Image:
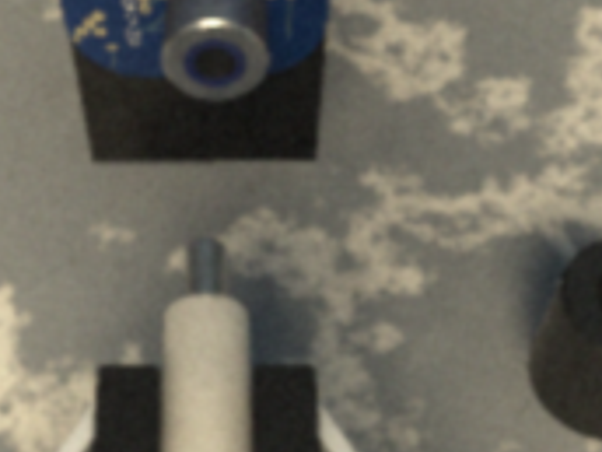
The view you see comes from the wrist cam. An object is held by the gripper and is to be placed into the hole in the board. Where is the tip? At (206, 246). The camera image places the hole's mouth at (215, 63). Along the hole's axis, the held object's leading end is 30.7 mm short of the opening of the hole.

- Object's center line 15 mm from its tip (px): (206, 346)
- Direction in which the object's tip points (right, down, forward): [0.00, -0.85, 0.53]
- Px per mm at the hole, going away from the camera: 5.2
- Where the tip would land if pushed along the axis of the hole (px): (211, 75)
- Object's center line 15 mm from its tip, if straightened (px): (203, 346)

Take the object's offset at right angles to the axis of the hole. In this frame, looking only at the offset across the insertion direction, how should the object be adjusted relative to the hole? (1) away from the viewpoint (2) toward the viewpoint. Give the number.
2

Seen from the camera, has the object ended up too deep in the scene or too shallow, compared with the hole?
Too deep
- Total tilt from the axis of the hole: 1°
